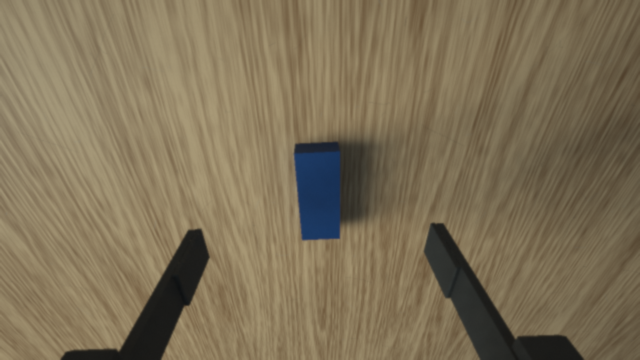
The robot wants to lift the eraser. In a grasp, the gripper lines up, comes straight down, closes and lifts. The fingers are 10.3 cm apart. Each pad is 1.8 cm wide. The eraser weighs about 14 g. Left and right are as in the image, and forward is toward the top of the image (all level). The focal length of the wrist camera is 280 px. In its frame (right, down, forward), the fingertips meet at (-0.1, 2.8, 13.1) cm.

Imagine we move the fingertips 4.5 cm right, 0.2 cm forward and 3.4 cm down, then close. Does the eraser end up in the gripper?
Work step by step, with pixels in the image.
Open fingertips: (303, 196) and (483, 192)
Their height above the table: 0.8 cm
Way in: a finger hits the eraser at (301, 213).
Answer: No
